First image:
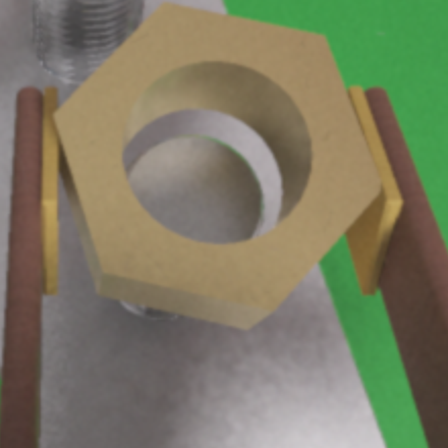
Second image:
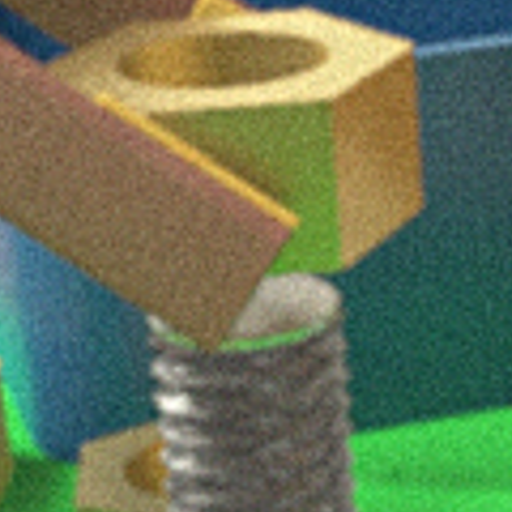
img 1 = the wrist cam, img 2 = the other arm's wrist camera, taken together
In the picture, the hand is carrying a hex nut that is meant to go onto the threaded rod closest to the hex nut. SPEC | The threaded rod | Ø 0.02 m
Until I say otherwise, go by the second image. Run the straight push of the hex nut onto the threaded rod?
Yes. It's lined up and straight, so slide it straight on.
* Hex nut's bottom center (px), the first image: (197, 188)
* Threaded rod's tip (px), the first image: (192, 202)
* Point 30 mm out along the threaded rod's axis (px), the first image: (226, 137)
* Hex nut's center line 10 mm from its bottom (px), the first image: (208, 167)
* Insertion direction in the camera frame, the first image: [0.00, 0.25, 0.97]
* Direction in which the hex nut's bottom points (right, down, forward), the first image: [0.00, 0.25, 0.97]
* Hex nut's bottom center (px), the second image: (237, 225)
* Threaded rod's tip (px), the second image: (244, 302)
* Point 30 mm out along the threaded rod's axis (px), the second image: (218, 9)
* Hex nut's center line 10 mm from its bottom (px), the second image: (229, 128)
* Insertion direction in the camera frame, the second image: [0.04, 0.91, 0.41]
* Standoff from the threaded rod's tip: 8.0 mm
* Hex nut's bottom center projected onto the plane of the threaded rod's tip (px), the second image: (244, 300)
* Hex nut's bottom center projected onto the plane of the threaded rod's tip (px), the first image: (190, 202)
